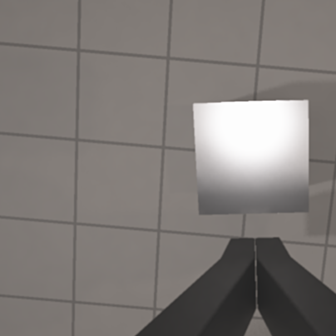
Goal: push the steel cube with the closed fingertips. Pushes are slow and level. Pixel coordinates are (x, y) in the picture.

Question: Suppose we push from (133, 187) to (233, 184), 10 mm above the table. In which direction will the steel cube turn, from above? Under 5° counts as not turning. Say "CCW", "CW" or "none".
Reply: CCW

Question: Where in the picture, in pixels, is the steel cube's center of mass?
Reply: (252, 153)

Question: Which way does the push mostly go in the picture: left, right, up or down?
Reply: right
